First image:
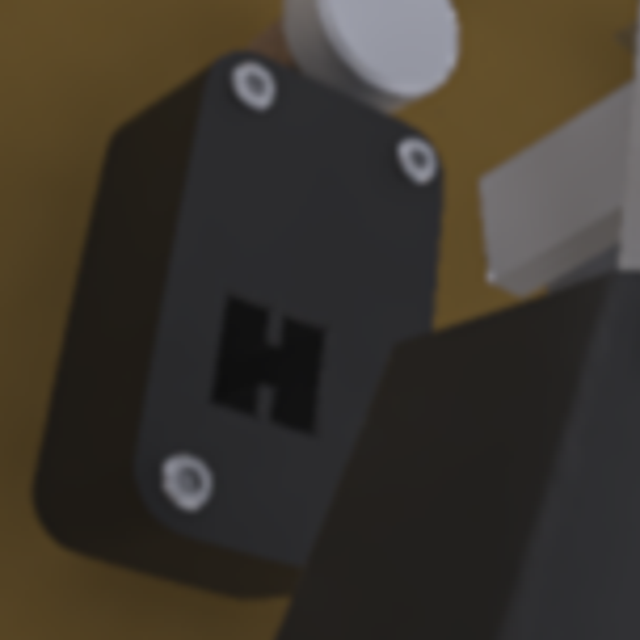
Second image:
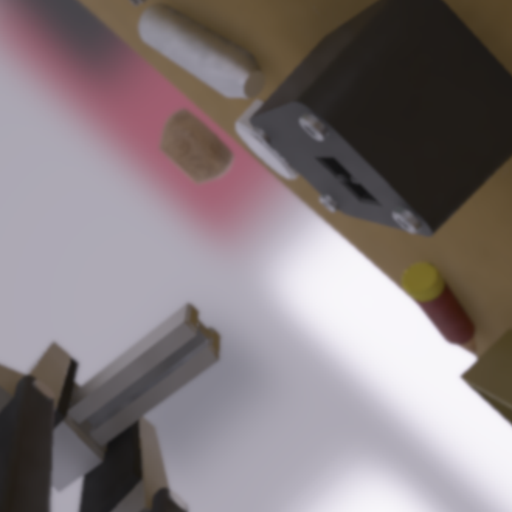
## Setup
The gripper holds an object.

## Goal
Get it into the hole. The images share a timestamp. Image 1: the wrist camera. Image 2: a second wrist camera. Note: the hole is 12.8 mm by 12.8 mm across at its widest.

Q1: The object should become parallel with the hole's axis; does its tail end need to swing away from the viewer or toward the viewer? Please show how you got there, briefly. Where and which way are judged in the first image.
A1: Leading end at (523, 255)
10 mm back along its center line: (606, 205)
If it were straight, that would be at (599, 221)
The difference has a component of 15.4 px away from the viewer
At about 7.71 px/mm, that's 15.4 / 7.71 = 2.0 mm
Its tail end leans asin(2.0 / 10) = 12° that way, so its leading end points toward the viewer
So: Toward
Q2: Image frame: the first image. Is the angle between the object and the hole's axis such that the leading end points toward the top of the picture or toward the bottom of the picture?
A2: Down
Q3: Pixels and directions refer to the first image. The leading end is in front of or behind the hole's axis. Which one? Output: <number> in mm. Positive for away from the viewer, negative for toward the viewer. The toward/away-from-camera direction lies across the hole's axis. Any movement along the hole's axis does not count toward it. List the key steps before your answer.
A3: The first image: leading end at (523, 255), hole at (273, 363)
The second image: leading end at (205, 328), hole at (347, 181)
Let g be the gap along the axis, d the offset away from the first image's camera, and s the offset downward in the first image
s ≈ -0.9 mm
In the first image it looks 24.3 mm out along the axis: 0.57 g + 0.82 d = 24.3
In the second image it looks 41.3 mm out along the axis: 0.98 g + 0.07 d - 0.17 s = 41.3
Solving: g = 42.0 mm, d = 0.5 mm
So: +0.5
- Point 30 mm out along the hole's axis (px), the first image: (443, 298)
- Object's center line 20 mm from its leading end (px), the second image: (137, 380)
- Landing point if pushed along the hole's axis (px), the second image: (347, 181)
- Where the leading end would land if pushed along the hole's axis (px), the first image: (272, 356)
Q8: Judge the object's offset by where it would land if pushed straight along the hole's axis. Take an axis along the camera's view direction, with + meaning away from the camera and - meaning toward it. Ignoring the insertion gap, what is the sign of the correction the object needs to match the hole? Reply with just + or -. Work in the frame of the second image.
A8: -
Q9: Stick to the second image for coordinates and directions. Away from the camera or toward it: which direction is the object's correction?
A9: Toward the camera.
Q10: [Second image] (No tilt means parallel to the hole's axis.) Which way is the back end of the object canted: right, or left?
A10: It's canted left.
